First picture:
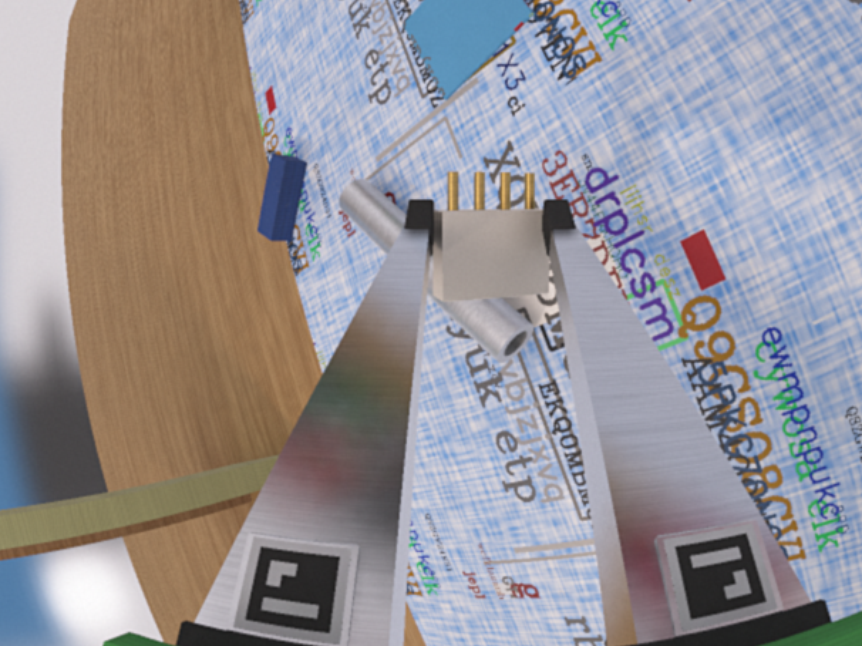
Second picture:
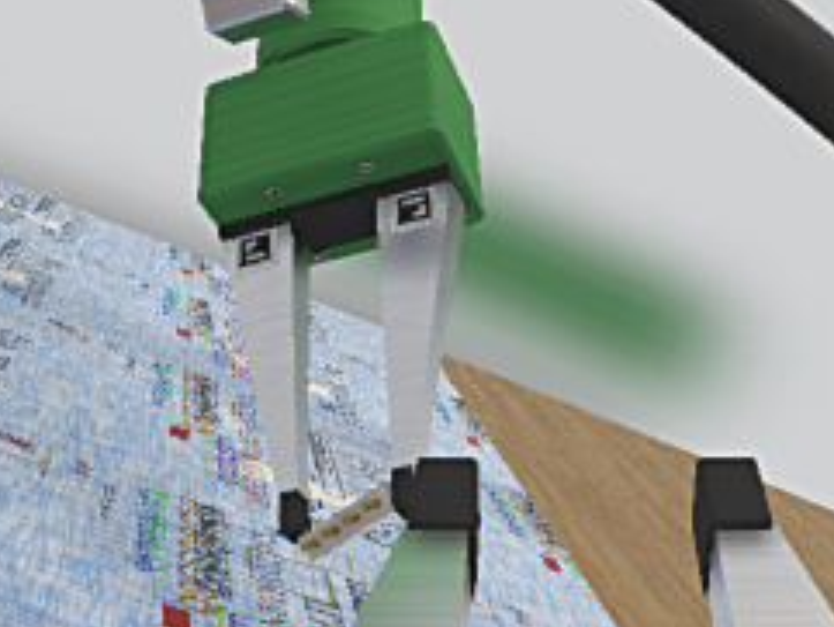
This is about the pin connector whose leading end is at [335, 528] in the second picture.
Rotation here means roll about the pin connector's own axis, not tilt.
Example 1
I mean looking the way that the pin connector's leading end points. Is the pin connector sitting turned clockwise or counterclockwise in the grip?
Clockwise

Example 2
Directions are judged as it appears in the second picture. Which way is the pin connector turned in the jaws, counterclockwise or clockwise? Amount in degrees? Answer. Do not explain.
Counterclockwise, 20°

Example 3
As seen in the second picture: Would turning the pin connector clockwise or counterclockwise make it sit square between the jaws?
Clockwise

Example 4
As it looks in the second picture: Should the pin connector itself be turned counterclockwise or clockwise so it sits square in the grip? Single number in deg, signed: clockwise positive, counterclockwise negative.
20
